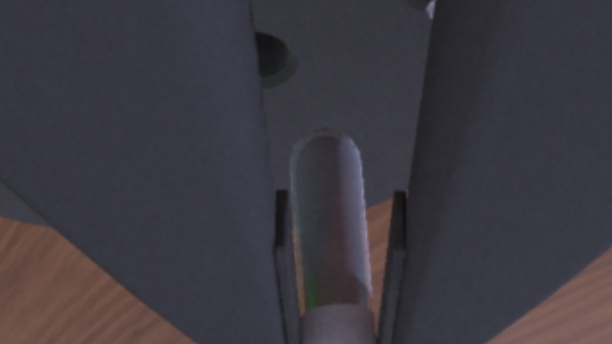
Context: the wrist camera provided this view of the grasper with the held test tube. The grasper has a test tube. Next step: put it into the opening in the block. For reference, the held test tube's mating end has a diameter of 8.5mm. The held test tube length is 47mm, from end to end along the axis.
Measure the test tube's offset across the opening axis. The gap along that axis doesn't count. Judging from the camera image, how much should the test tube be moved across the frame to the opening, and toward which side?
9.1 mm toward the left
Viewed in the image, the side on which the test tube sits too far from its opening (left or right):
Right
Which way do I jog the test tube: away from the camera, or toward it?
away
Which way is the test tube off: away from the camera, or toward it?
toward
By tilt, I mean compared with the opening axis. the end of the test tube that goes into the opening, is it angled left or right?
left
